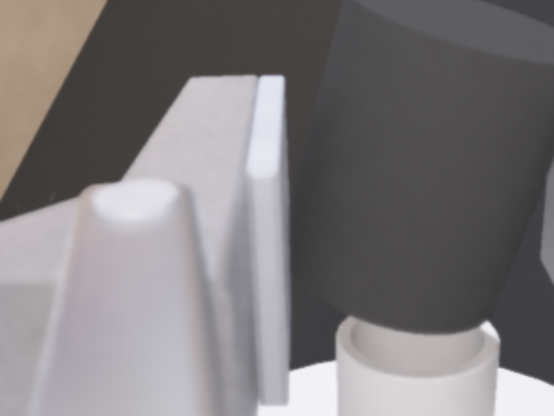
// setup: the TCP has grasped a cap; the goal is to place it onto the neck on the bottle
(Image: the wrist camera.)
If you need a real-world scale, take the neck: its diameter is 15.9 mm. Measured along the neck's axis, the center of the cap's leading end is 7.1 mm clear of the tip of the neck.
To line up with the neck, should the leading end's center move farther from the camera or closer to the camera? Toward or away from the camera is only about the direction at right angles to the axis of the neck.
Farther
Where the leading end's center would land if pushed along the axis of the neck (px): (385, 338)
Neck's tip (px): (416, 335)
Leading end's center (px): (386, 273)

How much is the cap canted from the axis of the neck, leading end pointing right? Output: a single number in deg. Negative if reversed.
-15.6

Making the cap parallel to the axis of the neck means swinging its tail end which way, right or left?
Left
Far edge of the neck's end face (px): (416, 296)
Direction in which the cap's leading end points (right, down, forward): [-0.23, 0.87, 0.44]
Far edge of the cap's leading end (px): (388, 228)
